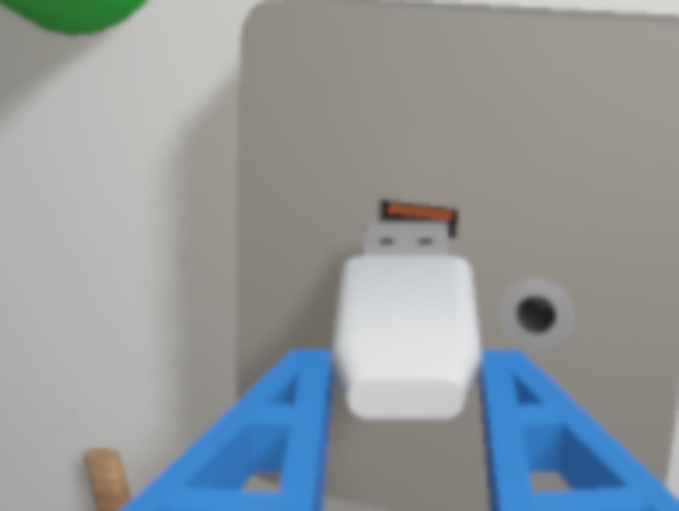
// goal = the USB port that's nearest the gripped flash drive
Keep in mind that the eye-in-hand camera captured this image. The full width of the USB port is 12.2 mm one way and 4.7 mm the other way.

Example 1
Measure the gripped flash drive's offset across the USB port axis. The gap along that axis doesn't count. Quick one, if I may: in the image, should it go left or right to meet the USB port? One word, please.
right
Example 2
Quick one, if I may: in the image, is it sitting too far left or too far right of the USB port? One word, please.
left
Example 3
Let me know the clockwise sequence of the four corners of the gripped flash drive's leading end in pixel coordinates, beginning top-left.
(364, 220), (447, 220), (446, 246), (365, 246)
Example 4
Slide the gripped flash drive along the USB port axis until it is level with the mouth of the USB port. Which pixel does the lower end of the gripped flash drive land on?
(410, 229)
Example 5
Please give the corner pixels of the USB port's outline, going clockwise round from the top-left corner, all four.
(379, 199), (458, 209), (456, 239), (378, 229)
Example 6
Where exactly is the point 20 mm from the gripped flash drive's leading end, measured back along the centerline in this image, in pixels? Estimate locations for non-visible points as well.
(405, 313)
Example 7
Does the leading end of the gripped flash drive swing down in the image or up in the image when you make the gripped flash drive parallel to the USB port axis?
Down
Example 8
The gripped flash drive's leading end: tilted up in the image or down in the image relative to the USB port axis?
Up
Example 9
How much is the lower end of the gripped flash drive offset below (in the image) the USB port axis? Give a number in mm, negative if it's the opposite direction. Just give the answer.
2
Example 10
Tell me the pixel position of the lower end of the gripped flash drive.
(405, 233)
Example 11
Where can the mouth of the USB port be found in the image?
(417, 219)
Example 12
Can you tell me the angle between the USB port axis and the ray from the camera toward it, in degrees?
23.0
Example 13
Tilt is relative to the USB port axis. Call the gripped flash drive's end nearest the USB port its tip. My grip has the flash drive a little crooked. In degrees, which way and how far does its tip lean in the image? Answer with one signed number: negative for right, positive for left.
17.1°
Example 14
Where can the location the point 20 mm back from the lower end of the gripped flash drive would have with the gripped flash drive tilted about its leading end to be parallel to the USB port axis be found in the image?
(358, 274)
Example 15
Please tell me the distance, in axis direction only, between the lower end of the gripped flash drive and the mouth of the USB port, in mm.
2
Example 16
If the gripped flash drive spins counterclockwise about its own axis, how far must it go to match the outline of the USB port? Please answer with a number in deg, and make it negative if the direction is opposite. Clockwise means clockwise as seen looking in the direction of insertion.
-0.2
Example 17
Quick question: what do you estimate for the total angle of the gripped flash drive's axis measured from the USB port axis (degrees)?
23.3
